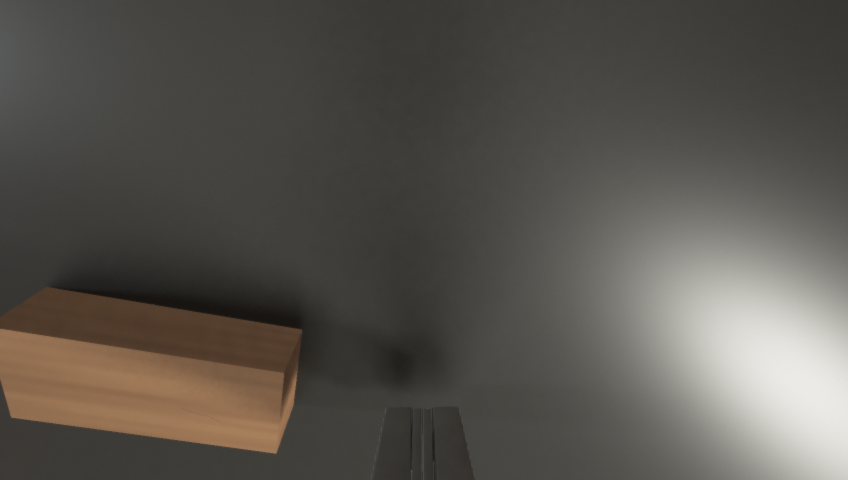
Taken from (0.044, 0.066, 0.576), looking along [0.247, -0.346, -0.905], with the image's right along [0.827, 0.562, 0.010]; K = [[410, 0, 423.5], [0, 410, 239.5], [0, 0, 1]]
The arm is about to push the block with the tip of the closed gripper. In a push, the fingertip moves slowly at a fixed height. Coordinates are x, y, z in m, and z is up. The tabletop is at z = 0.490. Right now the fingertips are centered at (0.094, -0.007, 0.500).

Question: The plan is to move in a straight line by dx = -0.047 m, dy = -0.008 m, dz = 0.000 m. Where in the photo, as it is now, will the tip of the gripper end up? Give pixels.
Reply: (240, 365)

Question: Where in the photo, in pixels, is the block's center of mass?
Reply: (163, 371)

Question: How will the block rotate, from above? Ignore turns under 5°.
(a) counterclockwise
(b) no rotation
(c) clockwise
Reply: a
